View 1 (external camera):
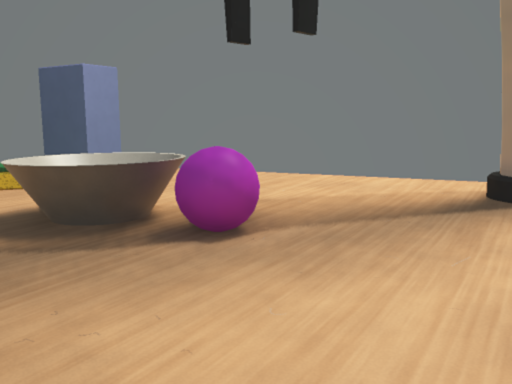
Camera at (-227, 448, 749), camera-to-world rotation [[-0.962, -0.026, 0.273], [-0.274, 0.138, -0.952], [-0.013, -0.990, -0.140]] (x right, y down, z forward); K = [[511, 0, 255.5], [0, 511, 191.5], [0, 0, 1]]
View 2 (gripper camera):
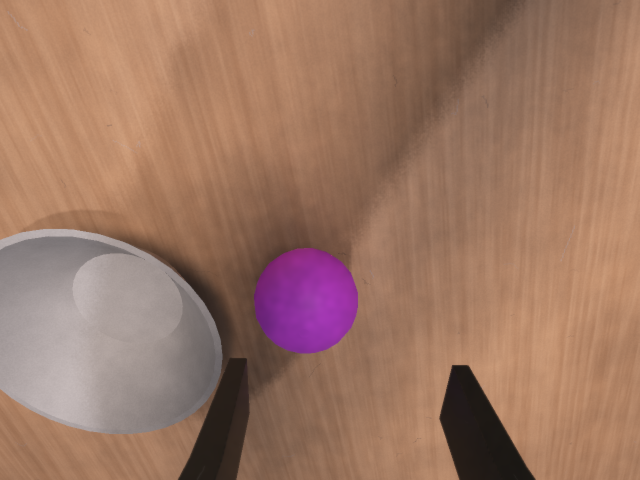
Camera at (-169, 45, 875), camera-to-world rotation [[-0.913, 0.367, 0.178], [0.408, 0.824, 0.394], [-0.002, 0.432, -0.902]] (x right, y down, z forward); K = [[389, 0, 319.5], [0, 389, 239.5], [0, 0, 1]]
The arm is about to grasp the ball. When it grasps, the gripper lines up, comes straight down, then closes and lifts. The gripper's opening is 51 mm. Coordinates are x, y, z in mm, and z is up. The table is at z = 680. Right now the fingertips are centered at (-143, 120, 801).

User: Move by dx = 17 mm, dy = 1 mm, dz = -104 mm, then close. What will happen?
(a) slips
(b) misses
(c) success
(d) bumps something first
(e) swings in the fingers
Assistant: a

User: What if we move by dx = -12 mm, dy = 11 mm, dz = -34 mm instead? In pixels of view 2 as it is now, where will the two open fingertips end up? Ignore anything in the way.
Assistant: (311, 322) and (460, 327)

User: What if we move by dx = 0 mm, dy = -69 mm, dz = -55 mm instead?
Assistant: (172, 104) and (334, 110)

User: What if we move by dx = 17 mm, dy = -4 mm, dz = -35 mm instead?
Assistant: (214, 314) and (363, 319)

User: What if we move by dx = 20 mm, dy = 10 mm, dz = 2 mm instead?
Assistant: (201, 439) and (388, 444)

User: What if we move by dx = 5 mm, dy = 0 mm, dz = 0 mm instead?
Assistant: (231, 392) and (427, 398)

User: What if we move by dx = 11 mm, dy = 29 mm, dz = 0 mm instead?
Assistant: (262, 465) and (435, 470)

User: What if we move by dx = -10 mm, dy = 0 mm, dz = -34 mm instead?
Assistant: (293, 297) and (446, 302)
